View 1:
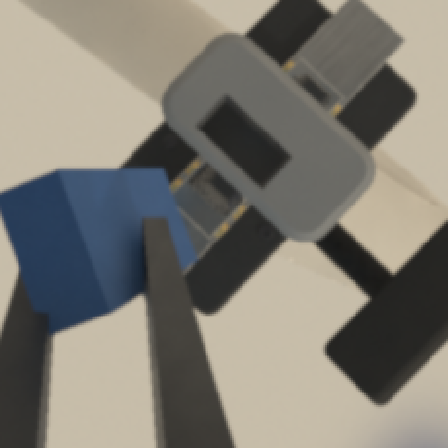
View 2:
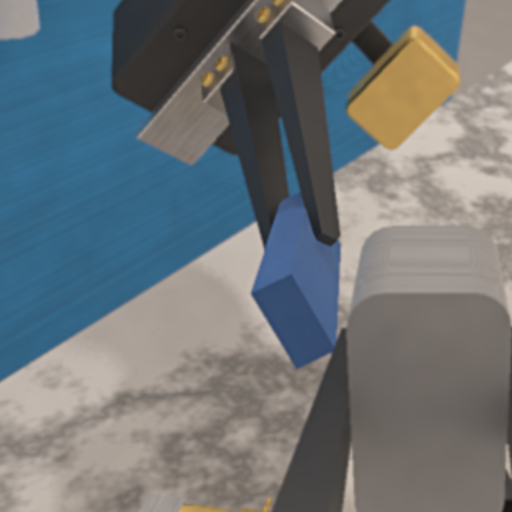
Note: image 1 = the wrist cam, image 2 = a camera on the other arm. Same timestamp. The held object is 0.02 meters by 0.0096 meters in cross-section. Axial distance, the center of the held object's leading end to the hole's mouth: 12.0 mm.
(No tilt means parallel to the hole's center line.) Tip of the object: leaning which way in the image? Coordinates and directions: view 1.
Right
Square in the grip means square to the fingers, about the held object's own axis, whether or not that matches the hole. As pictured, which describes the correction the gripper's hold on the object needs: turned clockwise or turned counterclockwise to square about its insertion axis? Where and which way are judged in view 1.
It needs to be turned clockwise.
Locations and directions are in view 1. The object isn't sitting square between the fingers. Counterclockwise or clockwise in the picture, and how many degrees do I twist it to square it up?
Clockwise, 21°
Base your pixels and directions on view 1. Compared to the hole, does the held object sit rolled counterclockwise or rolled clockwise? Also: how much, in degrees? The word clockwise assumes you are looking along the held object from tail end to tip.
25° clockwise
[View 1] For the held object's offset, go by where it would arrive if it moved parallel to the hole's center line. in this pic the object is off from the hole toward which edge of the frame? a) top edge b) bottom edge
b
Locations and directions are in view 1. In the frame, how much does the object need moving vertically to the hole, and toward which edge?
17.1 mm, toward the top edge
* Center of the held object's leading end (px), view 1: (158, 222)
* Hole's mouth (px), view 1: (243, 141)
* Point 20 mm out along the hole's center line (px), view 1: (246, 138)
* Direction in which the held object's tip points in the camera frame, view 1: [0.19, 0.05, 0.98]
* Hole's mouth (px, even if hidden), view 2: (408, 345)
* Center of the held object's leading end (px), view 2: (294, 322)
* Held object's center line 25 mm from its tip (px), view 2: (301, 282)
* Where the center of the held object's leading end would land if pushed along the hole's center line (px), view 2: (285, 350)
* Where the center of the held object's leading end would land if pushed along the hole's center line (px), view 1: (162, 219)
